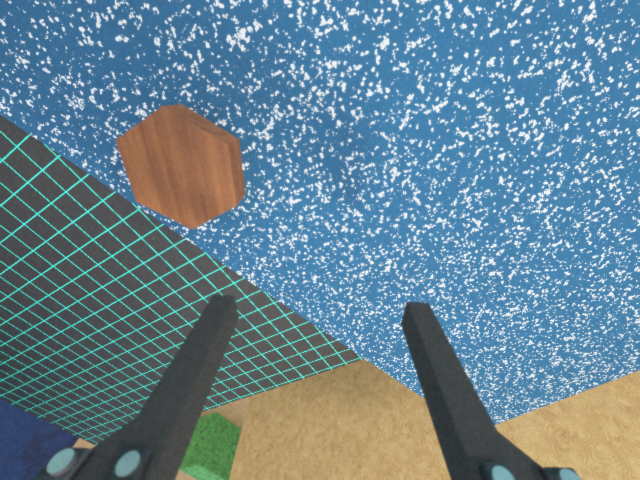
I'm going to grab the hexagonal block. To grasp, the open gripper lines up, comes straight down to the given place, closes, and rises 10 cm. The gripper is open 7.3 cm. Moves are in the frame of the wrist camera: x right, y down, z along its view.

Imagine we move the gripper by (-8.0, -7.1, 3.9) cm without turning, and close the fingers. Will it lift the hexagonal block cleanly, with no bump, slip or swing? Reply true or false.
true
